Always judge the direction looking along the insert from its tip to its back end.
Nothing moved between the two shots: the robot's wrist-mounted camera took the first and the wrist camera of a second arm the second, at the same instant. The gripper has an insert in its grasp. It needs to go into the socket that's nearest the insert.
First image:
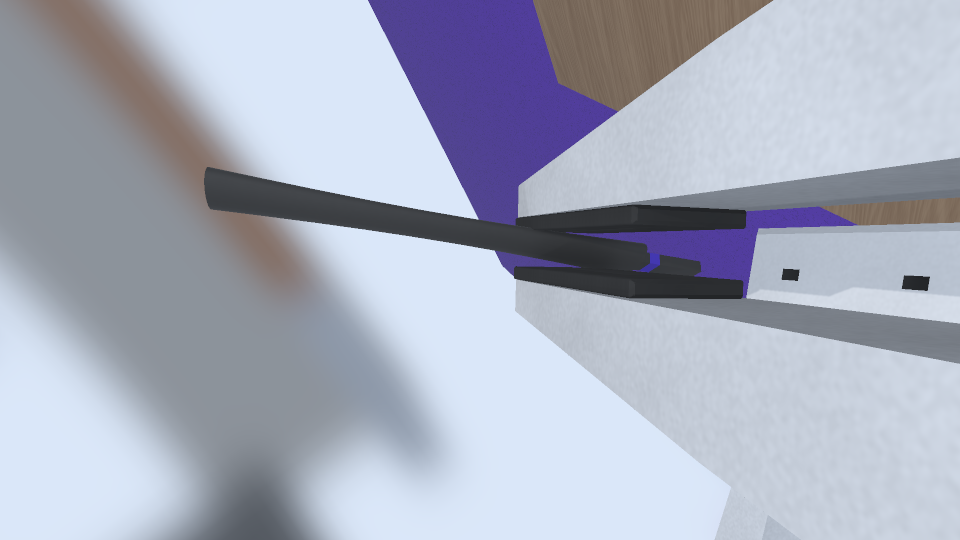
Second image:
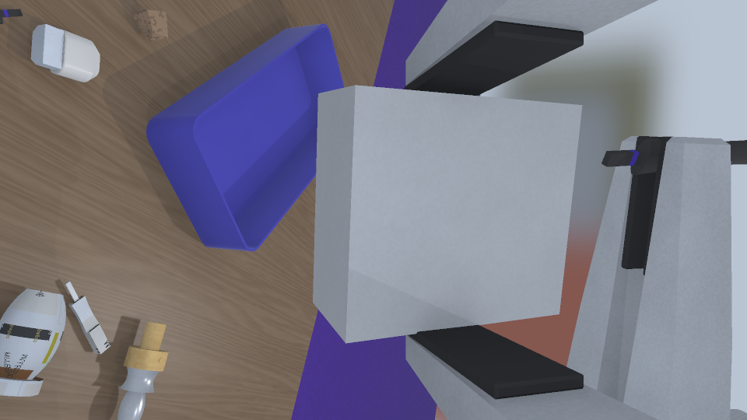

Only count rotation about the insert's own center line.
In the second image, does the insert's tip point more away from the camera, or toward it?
Toward

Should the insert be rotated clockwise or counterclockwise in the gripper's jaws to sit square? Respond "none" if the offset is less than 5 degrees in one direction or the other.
Counterclockwise
